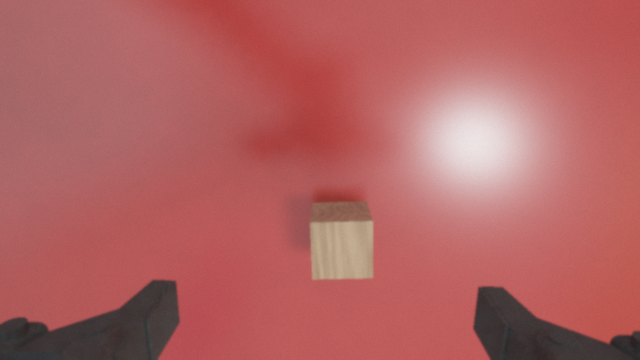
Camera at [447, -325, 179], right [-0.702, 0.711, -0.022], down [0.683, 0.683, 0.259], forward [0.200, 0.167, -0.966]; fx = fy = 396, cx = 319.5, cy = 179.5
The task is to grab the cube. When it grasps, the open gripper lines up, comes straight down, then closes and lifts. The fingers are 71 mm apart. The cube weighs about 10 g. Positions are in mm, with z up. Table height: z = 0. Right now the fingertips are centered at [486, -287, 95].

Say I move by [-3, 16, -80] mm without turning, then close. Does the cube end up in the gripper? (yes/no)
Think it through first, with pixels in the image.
Open fingertips: [276, 219] and [438, 222]
Their height above the table: 15 mm
Way in: clear.
The fingers overlap it by 11 mm from their tips.
Width at the pads: 25 mm
Once gripped, the pads press on it head-on.
Weight: about 10 g
Center of mass: [341, 238], 10 mm horizontally from the middle of where it's gripped
The pads can hold that.
Answer: yes

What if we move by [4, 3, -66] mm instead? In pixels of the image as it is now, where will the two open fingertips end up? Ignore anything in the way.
[236, 222] and [413, 225]

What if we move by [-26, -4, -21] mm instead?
[255, 193] and [513, 197]

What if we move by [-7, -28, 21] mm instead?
[38, 242] and [445, 249]

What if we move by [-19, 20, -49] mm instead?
[305, 227] and [504, 230]

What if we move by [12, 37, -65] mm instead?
[284, 289] and [453, 292]
